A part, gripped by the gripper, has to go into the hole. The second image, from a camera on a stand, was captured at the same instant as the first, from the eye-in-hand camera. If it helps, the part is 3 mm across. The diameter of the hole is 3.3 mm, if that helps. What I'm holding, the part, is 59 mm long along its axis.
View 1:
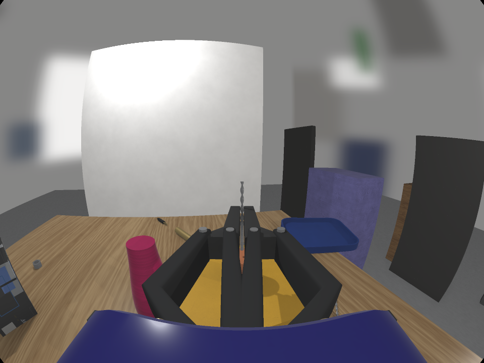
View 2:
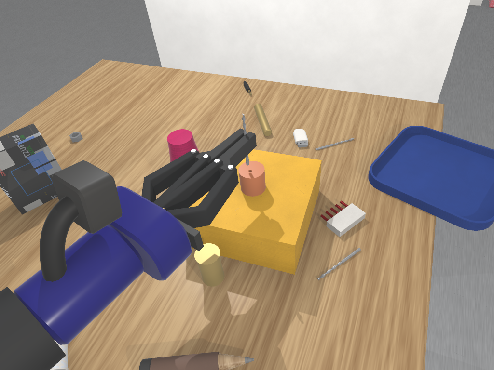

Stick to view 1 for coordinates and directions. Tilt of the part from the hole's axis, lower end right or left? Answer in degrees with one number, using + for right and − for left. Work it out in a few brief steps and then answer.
Lower end at [241, 249]
50 mm back along its center line: [242, 193]
If it were straight, that would be at [243, 193]
The difference has a component of 1.1 px left
At about 1.29 px/mm, that's 1.1 / 1.29 = 0.9 mm
Its top leans asin(0.9 / 50) = 1° that way, so its lower end points right
Answer: 1
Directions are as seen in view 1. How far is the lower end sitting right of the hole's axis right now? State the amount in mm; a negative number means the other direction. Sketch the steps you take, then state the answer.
Lower end at [241, 249], hole at [244, 256]
Gap along the axis ≈ 7.3 mm
Pushed straight in, it lands at [241, 256]
Its miss has a component of 2.7 px left
Scale that way ≈ 1.15 px/mm
Offset = 2.7 / 1.15 = 2.3 mm
Answer: -2.3
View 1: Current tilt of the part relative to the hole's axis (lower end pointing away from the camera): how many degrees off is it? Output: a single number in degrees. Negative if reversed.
-2
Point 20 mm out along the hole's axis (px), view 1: [245, 237]
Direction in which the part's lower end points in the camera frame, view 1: [0.00, 0.99, 0.14]
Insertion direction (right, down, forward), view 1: [-0.02, 0.98, 0.18]
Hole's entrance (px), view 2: [250, 170]
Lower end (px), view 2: [247, 164]
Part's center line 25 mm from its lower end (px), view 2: [245, 144]
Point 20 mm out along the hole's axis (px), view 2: [248, 155]
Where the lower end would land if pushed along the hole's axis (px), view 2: [248, 169]
